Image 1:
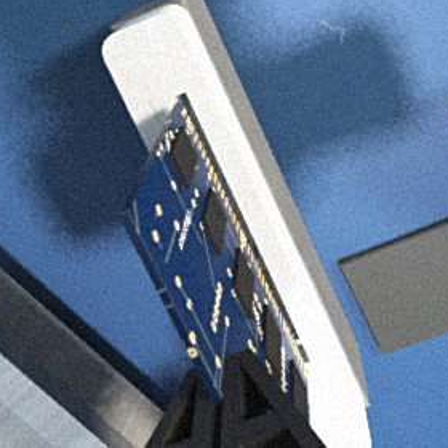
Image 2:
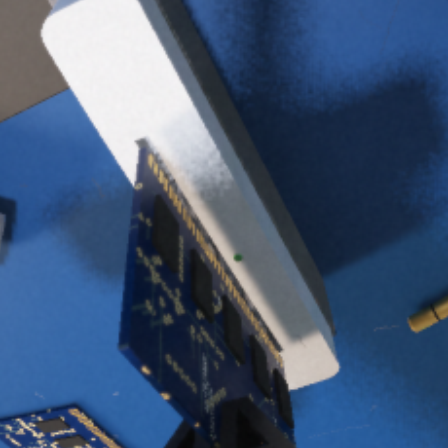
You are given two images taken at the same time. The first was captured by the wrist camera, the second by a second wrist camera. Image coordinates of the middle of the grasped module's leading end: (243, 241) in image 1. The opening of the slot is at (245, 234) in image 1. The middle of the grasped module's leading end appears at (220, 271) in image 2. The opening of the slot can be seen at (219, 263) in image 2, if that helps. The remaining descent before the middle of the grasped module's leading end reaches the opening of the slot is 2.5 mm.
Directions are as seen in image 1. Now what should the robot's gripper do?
It's lined up and straight, so push it straight in.
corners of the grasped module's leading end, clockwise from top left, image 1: (177, 108), (184, 105), (305, 364), (298, 366)
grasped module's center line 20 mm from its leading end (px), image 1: (238, 300)
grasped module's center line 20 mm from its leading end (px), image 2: (226, 343)
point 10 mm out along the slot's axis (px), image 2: (221, 296)
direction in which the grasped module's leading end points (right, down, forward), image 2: [-0.06, -0.45, 0.89]
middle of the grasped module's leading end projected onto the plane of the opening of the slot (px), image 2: (220, 263)
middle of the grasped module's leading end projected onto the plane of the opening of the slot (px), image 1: (244, 235)
